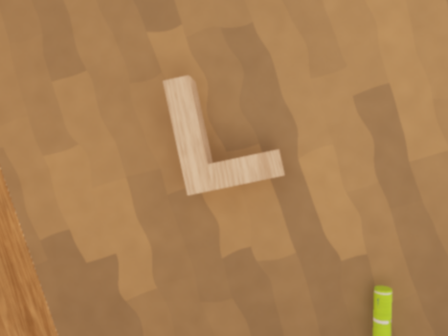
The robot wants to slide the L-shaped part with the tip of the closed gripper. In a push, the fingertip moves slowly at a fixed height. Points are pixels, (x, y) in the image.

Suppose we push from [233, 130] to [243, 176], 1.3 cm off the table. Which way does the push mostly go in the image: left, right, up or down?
down

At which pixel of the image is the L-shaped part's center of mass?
[213, 149]

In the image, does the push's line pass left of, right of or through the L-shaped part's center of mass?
Right of it

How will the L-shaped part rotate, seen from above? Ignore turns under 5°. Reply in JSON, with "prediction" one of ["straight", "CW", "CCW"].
{"prediction": "CW"}
